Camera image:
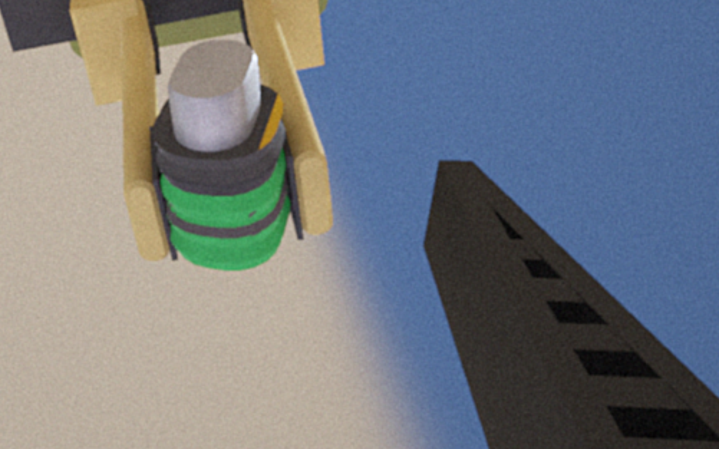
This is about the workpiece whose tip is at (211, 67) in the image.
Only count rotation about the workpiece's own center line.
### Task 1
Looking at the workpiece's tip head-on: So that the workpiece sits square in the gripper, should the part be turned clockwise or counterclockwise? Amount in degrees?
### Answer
20 deg counterclockwise
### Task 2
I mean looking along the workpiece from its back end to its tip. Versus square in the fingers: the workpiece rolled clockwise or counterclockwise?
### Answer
counterclockwise
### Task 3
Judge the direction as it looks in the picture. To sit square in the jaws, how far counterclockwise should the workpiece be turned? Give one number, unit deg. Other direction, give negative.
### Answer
20
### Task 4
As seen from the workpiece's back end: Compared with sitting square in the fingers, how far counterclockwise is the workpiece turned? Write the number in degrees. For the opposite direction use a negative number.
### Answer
20
